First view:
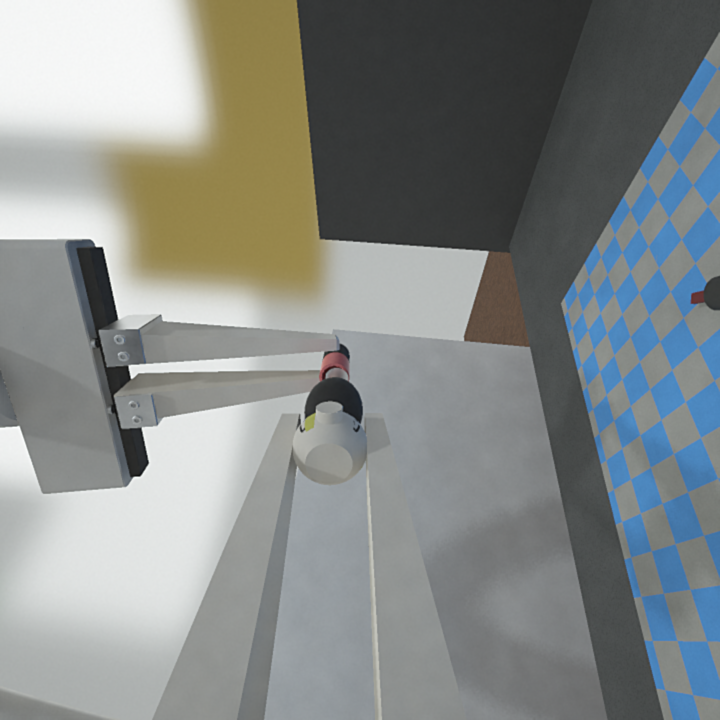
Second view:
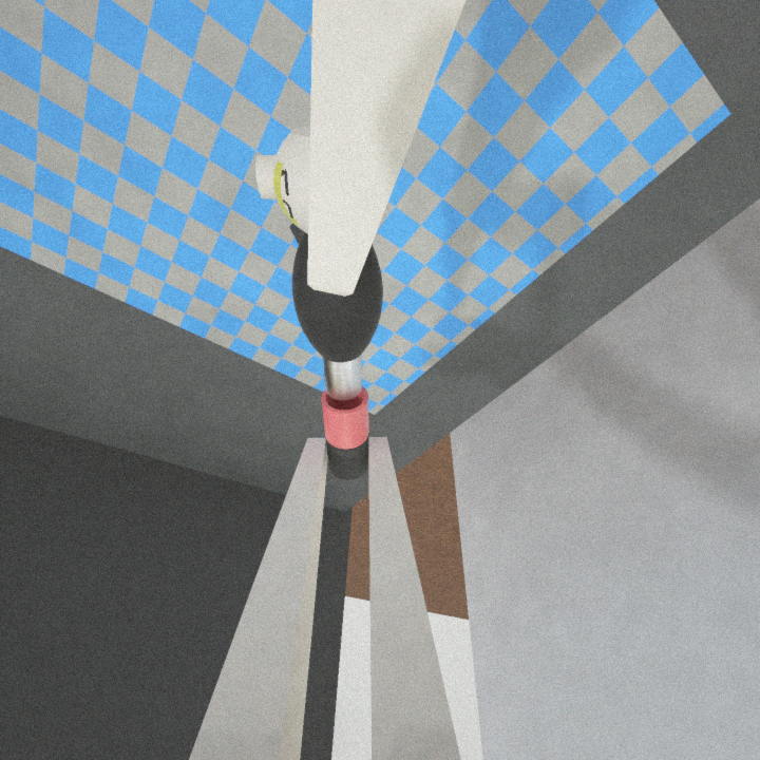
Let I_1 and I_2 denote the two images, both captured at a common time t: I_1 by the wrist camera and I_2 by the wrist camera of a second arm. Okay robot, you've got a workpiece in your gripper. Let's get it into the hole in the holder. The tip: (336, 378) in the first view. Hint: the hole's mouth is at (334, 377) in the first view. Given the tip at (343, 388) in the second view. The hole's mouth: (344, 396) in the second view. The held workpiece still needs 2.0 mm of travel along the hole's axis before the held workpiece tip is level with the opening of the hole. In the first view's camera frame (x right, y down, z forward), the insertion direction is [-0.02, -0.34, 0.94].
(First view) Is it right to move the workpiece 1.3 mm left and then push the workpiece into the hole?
Yes. It's already straight, so go ahead.
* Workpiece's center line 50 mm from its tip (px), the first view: (331, 432)
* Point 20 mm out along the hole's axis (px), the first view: (332, 395)
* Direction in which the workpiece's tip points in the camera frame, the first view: [-0.02, -0.34, 0.94]
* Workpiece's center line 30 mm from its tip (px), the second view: (338, 302)
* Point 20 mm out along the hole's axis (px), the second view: (341, 343)
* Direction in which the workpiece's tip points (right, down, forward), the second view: [-0.01, 0.76, 0.64]
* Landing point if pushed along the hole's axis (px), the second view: (344, 393)
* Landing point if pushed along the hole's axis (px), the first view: (337, 376)
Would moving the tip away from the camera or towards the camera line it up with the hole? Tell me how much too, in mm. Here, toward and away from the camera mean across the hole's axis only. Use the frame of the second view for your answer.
Towards, 1.3 mm
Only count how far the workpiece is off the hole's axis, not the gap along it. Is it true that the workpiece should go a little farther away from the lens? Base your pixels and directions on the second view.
No
